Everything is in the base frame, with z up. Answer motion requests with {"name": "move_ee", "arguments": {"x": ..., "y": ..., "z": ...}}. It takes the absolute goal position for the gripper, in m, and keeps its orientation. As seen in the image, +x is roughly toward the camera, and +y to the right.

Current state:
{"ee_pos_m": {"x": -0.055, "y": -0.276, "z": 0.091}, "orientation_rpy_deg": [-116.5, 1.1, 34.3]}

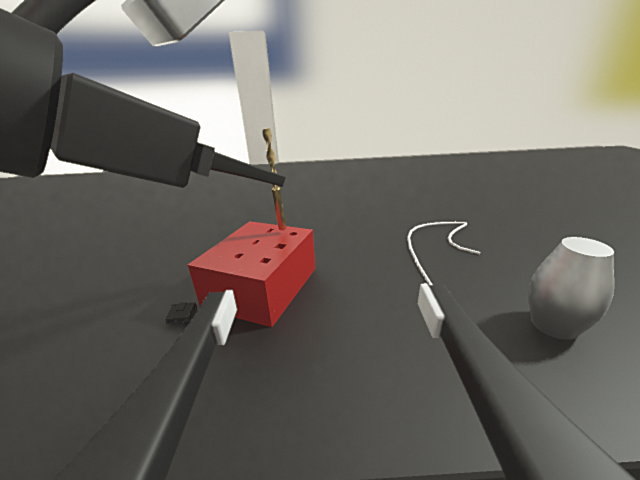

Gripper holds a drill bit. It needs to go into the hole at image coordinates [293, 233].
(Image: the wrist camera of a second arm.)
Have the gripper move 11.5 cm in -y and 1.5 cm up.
{"name": "move_ee", "arguments": {"x": -0.055, "y": -0.391, "z": 0.106}}
